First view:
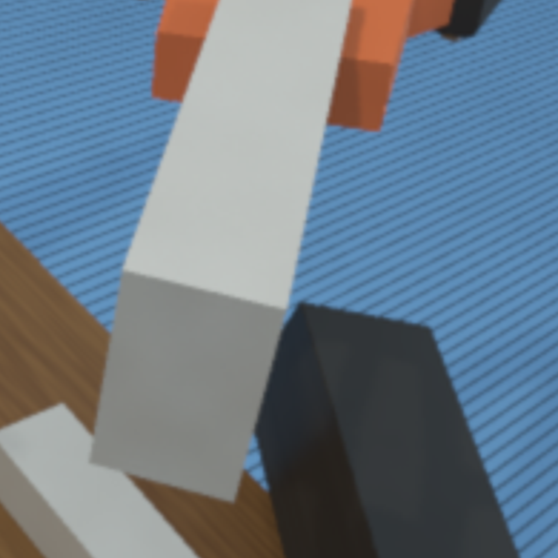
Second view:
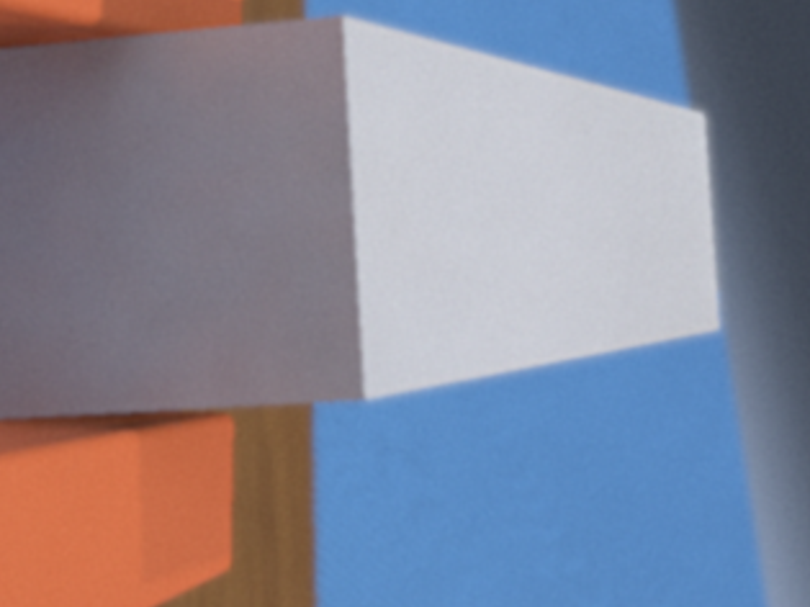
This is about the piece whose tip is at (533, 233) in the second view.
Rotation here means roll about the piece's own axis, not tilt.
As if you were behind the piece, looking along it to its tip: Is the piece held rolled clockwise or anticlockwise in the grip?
anticlockwise
